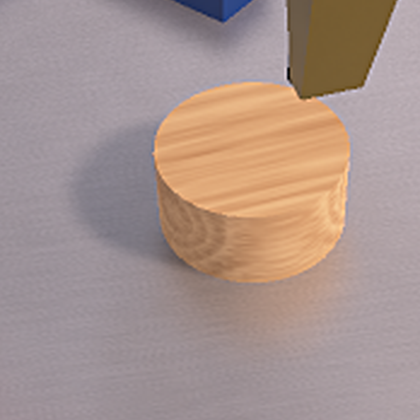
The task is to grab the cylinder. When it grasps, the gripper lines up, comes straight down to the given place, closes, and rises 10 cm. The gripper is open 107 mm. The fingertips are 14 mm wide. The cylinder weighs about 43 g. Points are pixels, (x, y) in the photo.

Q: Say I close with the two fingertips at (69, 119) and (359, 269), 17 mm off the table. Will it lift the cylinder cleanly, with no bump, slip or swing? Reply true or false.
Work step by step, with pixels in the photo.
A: Way in: clear.
The fingers overlap it by 11 mm from their tips.
Width at the pads: 53 mm
Once gripped, the pads press on it about 15° from head-on.
Weight: about 43 g
Center of mass: (251, 179), 14 mm horizontally from the middle of where it's gripped
The pads can hold that.
Answer: true
